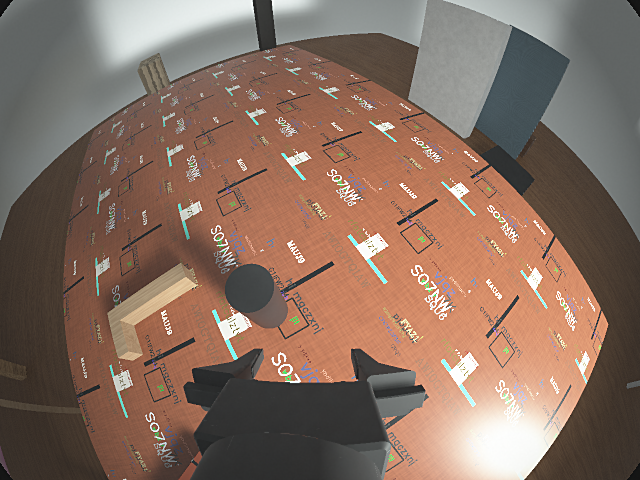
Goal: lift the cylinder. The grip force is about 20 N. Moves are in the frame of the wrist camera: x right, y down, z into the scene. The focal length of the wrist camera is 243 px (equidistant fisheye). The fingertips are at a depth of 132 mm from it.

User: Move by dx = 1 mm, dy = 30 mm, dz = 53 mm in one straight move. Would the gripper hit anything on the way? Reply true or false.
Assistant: false

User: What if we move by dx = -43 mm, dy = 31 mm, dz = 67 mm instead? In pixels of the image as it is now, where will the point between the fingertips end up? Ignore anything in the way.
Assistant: (263, 349)

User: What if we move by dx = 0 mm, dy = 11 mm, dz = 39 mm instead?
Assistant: (309, 344)

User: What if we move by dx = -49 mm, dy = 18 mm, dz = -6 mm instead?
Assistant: (229, 378)

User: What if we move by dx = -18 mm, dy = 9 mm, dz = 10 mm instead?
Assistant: (279, 358)

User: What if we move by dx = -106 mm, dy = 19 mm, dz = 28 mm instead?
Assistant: (178, 346)

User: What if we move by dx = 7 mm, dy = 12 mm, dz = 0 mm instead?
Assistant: (319, 371)

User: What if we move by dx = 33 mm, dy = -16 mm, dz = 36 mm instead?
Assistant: (354, 311)

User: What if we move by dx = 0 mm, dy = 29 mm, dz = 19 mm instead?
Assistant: (308, 378)
